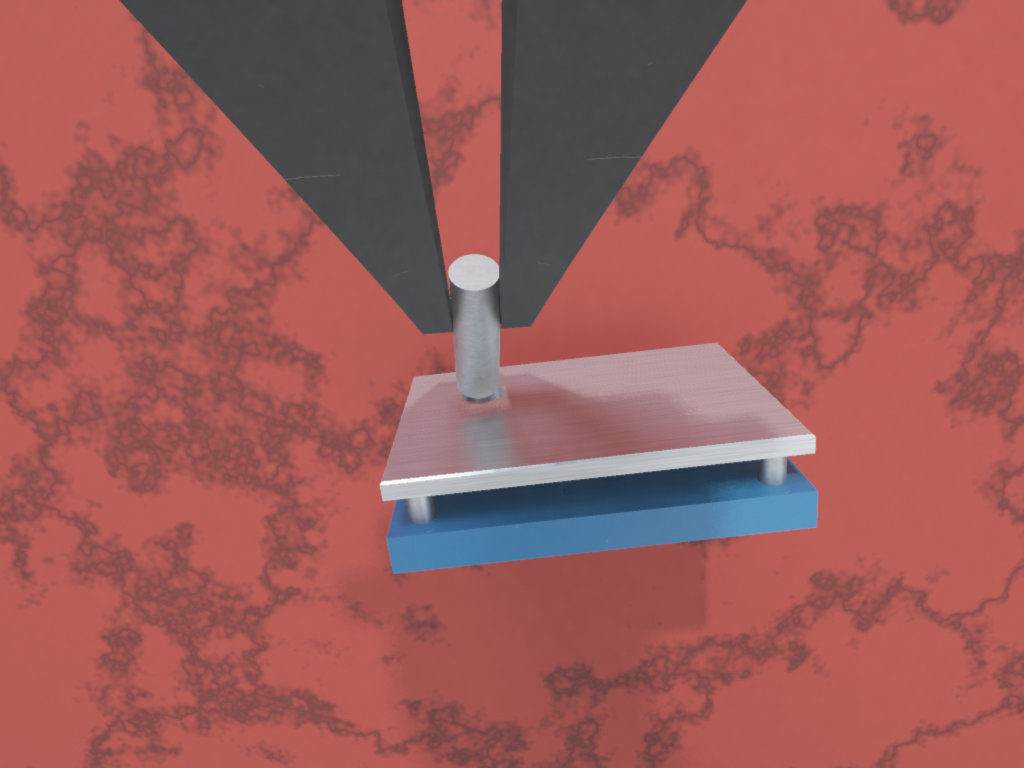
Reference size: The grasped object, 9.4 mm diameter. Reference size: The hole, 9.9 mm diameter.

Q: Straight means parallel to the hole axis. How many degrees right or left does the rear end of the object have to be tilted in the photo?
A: 3.4° left.
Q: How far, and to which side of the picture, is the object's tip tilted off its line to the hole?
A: 3.4° to the left
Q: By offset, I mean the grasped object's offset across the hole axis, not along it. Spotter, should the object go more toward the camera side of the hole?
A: No
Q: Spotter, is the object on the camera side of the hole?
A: Yes
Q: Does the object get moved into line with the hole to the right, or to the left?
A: right
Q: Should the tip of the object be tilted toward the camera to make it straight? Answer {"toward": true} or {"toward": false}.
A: {"toward": true}
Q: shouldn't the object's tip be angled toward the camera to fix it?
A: yes
